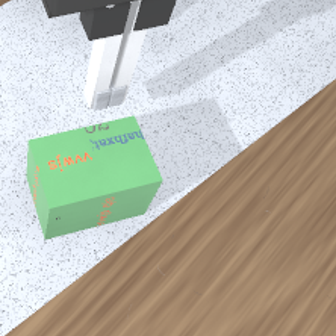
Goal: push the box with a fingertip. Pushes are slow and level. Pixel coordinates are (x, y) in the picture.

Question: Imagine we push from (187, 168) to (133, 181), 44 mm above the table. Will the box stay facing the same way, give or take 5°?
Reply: No
